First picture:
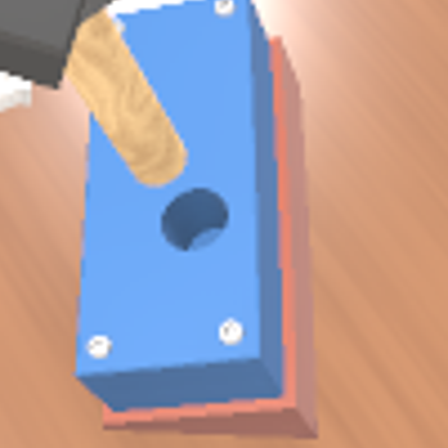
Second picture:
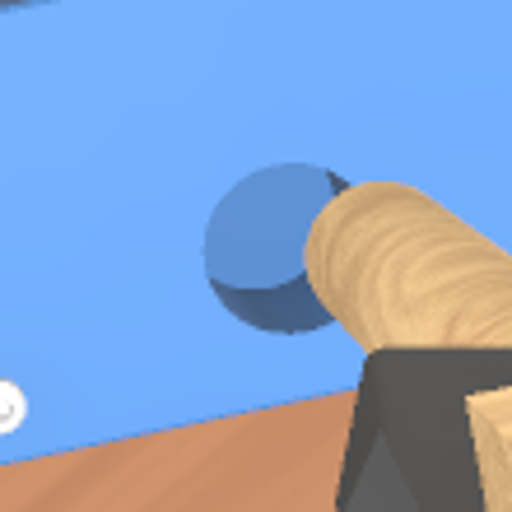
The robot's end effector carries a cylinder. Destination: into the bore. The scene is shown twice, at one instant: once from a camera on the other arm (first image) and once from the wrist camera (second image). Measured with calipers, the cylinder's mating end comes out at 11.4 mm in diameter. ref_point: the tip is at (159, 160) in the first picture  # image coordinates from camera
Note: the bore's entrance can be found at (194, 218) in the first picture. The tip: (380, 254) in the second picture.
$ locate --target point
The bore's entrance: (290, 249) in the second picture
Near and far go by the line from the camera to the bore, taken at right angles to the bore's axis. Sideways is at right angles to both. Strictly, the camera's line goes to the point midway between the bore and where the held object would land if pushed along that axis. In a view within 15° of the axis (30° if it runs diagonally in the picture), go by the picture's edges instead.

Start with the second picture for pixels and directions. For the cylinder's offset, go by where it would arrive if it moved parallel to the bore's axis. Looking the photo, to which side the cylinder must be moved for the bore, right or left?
Left
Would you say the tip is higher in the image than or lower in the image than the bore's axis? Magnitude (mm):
higher, 2.9 mm
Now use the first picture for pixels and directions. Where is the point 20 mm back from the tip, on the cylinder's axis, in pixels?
(123, 103)
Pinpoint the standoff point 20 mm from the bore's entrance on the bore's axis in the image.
(164, 169)
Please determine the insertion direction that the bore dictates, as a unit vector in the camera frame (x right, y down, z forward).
[0.37, 0.40, 0.84]
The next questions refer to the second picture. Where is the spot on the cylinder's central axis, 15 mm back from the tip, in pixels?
(427, 297)
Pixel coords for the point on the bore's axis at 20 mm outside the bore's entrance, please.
(339, 301)
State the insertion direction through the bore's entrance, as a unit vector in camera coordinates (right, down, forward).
[0.00, -0.17, 0.99]
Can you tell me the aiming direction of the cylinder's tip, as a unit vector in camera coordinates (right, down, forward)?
[0.00, -0.17, 0.99]
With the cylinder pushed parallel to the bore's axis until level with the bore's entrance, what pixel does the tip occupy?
(335, 214)
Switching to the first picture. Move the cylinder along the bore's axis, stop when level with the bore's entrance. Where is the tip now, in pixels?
(184, 202)
